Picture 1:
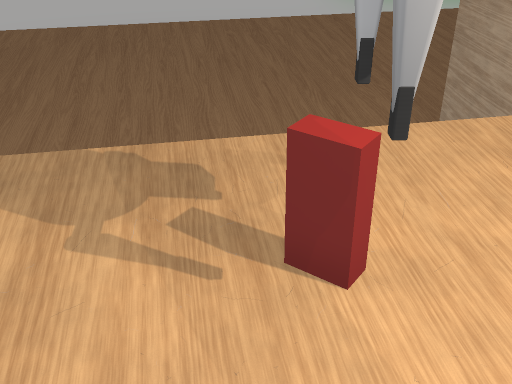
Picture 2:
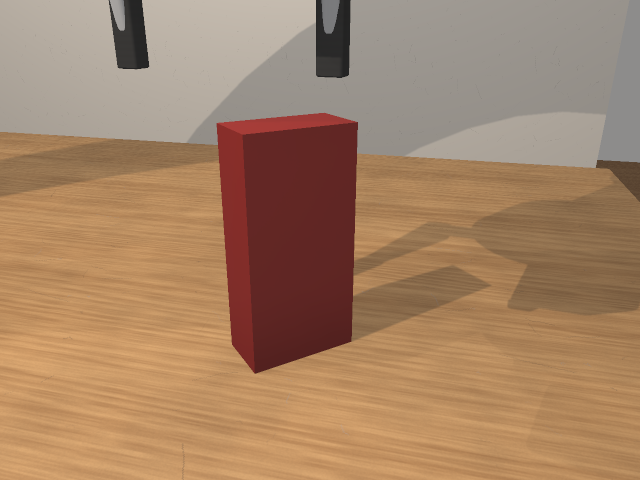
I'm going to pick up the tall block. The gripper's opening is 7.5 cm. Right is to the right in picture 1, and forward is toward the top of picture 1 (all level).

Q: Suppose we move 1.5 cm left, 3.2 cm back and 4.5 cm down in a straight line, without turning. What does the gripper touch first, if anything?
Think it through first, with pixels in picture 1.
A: Path of the gripper's tip: (377, 106) to (354, 198)
Height above the table: 13.1 cm to 8.6 cm
After 2.8 cm, a finger hits the tall block at (347, 124).
Answer: The tall block
